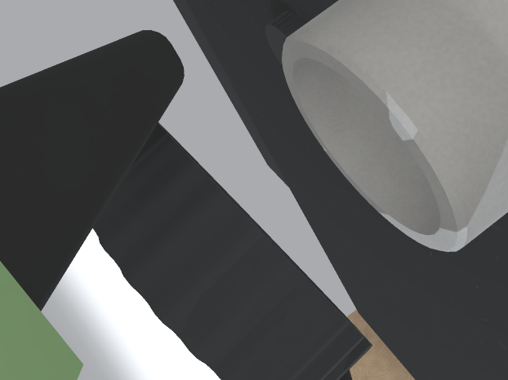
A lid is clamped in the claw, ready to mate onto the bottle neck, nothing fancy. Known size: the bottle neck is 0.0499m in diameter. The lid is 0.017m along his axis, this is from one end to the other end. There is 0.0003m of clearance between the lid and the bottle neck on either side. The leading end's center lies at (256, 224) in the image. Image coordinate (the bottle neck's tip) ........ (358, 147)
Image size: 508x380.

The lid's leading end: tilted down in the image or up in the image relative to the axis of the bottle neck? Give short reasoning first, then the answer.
Leading end at (256, 224)
10 mm back along its center line: (217, 262)
If it were straight, that would be at (212, 256)
The difference has a component of 7.1 px down in the image
At about 5.54 px/mm, that's 7.1 / 5.54 = 1.3 mm
Its rear end leans asin(1.3 / 10) = 7° that way, so its leading end points up in the image
=> Up
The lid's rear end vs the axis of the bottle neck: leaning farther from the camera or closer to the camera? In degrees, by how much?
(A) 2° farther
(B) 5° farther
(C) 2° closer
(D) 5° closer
A
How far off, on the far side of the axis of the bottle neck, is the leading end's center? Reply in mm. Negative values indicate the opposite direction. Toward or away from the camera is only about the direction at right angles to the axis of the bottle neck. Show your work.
Leading end at (256, 224), bottle neck at (358, 147)
Gap along the axis ≈ 24.3 mm
Pushed straight on, it lands at (360, 146)
Its miss has a component of 2.0 px closer to the camera
Scale that way ≈ 1.53 px/mm
Offset = 2.0 / 1.53 = 1.3 mm
=> -1.3
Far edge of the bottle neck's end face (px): (335, 165)
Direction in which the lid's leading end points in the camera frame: [0.72, -0.69, 0.06]
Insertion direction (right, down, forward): [0.80, -0.59, 0.08]
